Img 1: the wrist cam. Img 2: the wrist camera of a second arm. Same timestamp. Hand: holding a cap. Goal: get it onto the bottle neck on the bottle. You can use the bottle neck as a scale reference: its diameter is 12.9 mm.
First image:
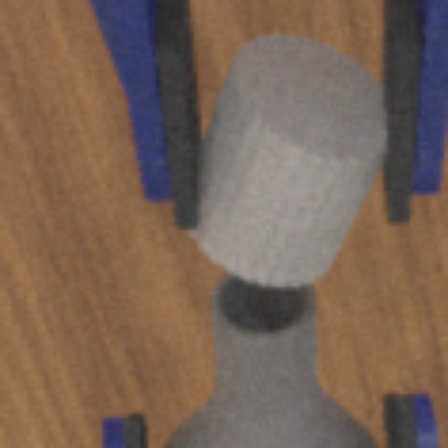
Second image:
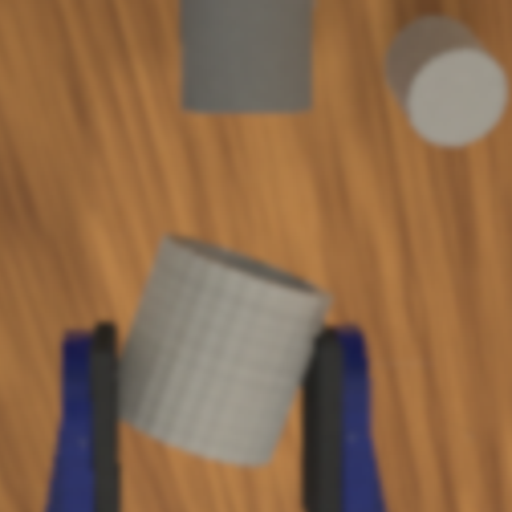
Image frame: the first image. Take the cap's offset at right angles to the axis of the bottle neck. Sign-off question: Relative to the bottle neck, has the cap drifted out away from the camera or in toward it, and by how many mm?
In toward the camera, 3 mm
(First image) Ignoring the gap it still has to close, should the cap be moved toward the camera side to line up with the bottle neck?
No
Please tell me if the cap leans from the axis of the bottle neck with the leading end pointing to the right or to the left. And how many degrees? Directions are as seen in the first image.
20 deg left
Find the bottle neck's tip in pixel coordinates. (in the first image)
(263, 299)
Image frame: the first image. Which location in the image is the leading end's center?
(259, 225)
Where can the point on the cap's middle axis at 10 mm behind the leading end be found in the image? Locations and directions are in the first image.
(290, 153)
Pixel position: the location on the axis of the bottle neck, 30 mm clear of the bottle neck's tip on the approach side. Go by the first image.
(254, 83)
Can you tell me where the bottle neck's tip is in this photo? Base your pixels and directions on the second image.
(246, 111)
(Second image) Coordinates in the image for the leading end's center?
(248, 265)
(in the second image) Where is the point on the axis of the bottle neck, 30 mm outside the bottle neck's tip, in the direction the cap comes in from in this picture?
(246, 412)
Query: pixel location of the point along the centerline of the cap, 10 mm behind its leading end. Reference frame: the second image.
(213, 360)
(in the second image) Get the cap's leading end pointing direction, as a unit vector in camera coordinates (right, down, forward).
[0.35, -0.92, -0.18]
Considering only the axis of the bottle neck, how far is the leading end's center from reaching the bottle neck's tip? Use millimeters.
15 mm
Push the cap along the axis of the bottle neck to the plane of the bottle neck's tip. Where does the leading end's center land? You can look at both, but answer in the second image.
(248, 112)
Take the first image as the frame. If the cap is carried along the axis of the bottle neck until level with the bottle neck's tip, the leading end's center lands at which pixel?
(263, 320)
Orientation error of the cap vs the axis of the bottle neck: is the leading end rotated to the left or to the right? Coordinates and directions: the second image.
right
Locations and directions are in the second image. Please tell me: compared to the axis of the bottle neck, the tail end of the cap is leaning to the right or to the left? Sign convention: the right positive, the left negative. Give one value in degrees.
-20
